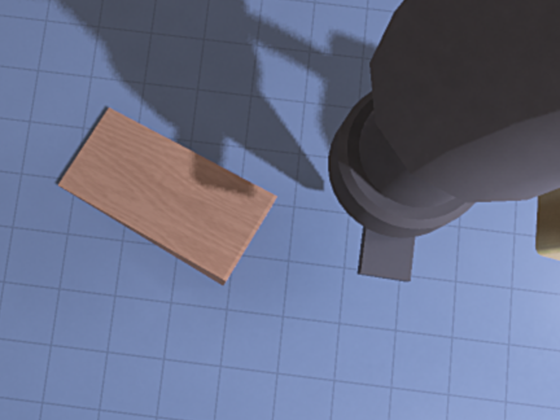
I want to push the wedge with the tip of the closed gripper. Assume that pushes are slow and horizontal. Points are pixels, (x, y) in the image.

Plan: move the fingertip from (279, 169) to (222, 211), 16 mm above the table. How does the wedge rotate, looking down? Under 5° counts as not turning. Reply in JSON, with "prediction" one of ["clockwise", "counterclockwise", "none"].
{"prediction": "clockwise"}
